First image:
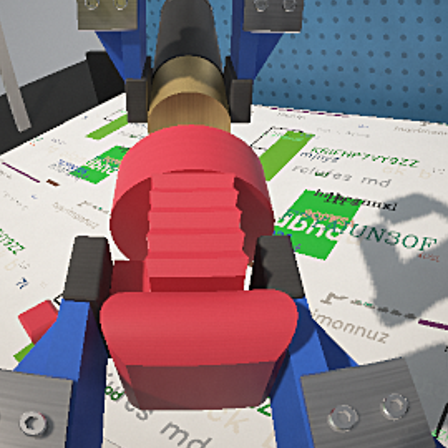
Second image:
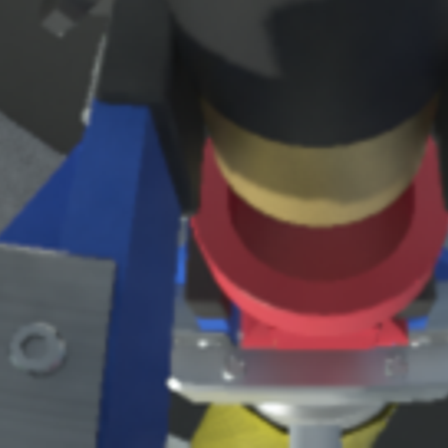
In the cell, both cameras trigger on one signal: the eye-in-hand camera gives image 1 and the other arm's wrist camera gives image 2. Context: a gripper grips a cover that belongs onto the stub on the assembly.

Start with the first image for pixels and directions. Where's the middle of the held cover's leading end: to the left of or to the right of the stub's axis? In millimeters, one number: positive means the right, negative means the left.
0.0

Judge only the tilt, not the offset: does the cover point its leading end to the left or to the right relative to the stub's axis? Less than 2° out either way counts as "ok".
ok
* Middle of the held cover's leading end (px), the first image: (190, 185)
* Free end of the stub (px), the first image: (189, 128)
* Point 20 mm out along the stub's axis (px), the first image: (190, 171)
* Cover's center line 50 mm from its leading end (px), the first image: (199, 374)
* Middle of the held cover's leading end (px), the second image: (321, 195)
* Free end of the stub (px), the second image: (319, 127)
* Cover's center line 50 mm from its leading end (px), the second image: (323, 276)
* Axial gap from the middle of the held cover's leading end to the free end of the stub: 25.2 mm
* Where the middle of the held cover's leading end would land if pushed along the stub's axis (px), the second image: (319, 127)
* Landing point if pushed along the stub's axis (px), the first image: (189, 128)
